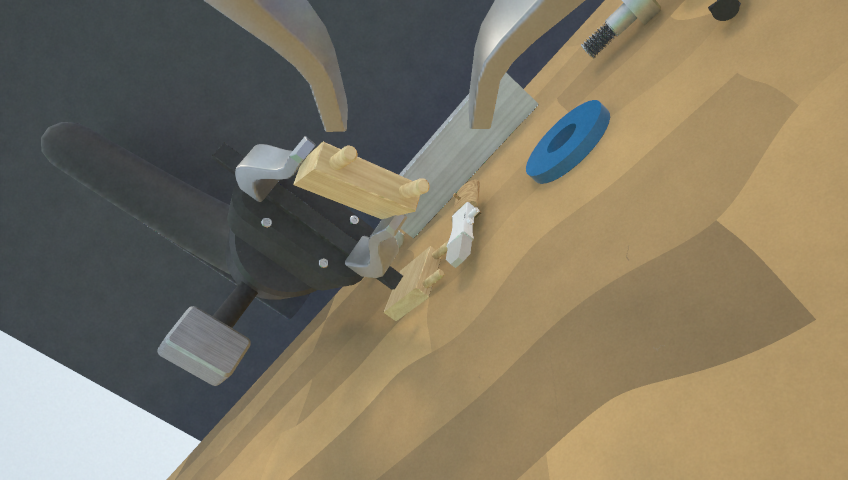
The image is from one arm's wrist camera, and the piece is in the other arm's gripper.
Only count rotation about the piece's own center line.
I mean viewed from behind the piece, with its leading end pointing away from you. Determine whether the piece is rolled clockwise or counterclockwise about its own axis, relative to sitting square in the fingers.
clockwise
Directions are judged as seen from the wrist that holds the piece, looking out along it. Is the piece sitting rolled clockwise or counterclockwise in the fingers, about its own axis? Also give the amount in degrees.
clockwise, 17.7°
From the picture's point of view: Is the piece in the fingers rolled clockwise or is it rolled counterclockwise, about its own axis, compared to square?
counterclockwise
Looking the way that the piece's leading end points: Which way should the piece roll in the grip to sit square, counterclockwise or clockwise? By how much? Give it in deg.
counterclockwise, 17.7°
